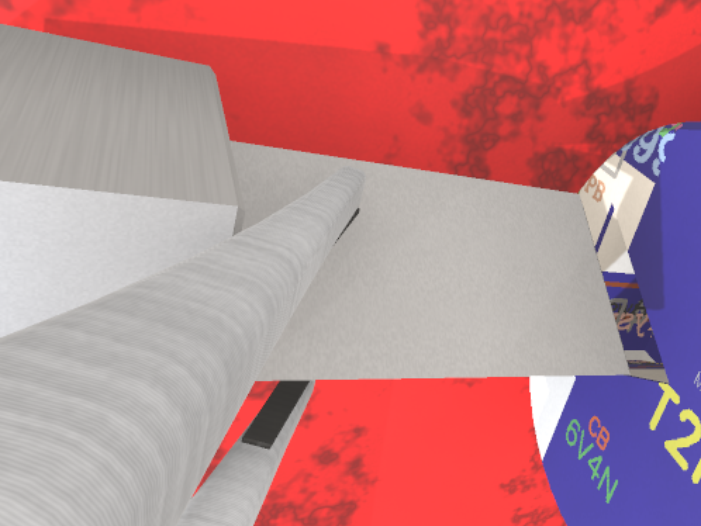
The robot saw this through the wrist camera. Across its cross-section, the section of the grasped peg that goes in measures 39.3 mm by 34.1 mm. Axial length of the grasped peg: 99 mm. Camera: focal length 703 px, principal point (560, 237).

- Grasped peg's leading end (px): (577, 305)
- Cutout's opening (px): (606, 313)
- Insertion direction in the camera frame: [0.84, 0.09, 0.54]
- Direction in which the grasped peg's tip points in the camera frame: [0.84, 0.09, 0.54]
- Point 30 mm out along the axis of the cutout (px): (476, 308)
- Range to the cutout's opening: 14.8 cm
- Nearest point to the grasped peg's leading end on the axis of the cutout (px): (576, 312)
